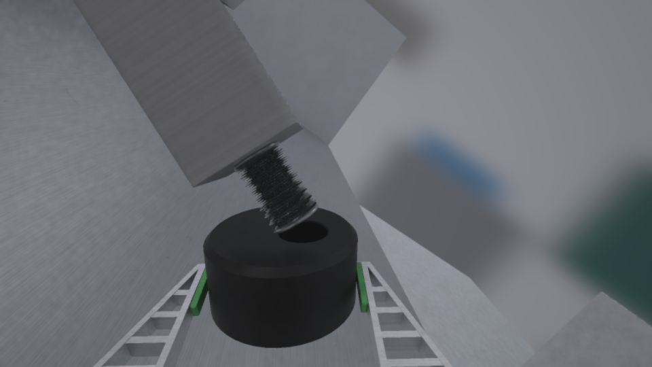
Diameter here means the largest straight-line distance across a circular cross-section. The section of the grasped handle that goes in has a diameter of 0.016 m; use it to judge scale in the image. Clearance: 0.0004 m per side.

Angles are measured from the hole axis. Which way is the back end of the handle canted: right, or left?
It's canted left.
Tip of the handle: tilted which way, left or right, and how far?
31° to the right
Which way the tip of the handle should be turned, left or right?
It should be turned to the left.
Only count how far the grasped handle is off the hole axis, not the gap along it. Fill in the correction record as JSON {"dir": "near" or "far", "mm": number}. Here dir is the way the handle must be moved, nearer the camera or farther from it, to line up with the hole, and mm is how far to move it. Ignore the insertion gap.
{"dir": "far", "mm": 12.2}
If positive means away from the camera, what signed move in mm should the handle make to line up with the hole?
+12.2 mm
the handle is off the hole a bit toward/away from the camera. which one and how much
toward, 12.2 mm
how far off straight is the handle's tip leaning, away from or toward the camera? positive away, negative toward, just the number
-13°
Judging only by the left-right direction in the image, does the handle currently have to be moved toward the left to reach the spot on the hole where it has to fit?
No
